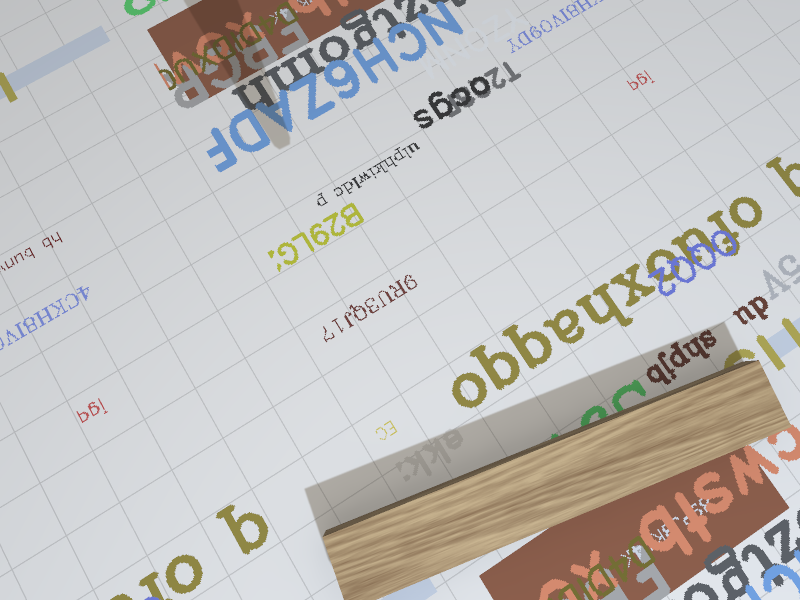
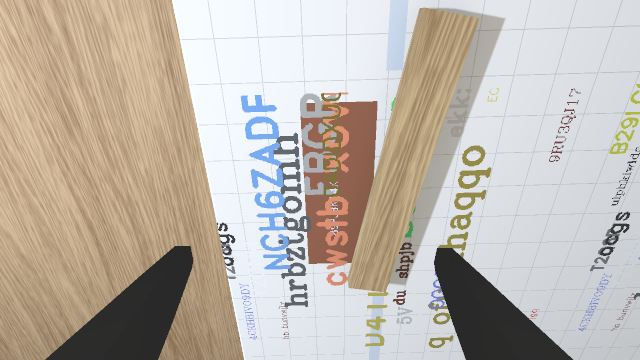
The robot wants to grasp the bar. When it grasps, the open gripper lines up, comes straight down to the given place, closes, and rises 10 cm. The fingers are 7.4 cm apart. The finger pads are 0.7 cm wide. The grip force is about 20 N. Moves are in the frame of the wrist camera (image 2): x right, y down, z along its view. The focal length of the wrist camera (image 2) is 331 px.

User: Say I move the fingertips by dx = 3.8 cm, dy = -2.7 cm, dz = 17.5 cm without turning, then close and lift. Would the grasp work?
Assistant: No.

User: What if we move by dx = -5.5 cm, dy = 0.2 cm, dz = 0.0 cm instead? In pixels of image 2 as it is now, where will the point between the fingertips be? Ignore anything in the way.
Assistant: (134, 262)

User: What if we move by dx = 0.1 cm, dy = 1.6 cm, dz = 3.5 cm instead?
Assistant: (319, 274)

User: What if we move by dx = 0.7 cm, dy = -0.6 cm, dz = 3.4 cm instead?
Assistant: (333, 221)
